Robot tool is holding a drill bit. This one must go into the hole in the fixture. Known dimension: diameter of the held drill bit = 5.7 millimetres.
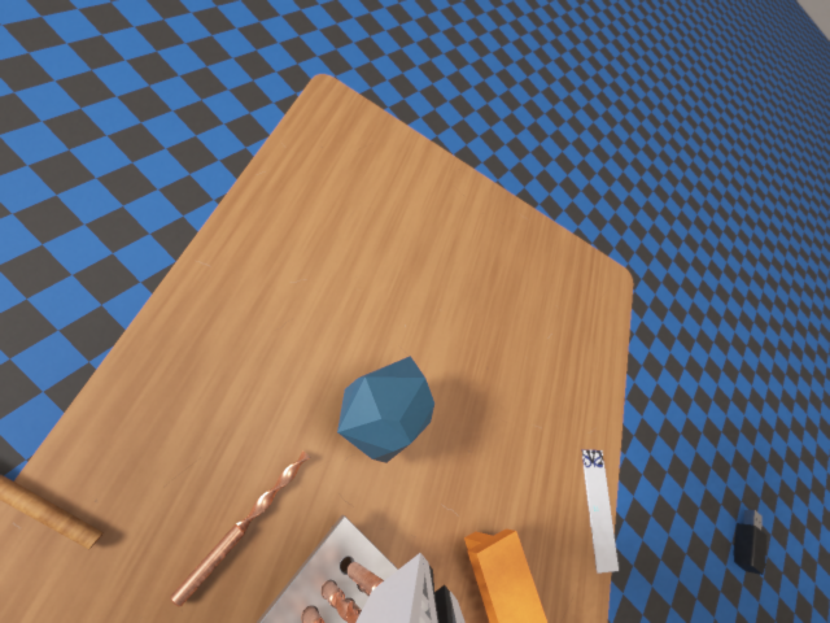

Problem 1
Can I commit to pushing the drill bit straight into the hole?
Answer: Yes. It's lined up and straight, so push it straight in.
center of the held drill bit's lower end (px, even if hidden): (353, 570)
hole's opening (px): (347, 565)
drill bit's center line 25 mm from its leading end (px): (375, 586)
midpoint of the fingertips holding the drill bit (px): (415, 595)
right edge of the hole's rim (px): (354, 564)
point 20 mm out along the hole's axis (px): (362, 576)
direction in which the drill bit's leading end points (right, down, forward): [-0.41, 0.32, 0.85]
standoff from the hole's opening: 9.2 mm
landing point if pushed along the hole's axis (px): (347, 565)
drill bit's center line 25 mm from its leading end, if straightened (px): (375, 586)
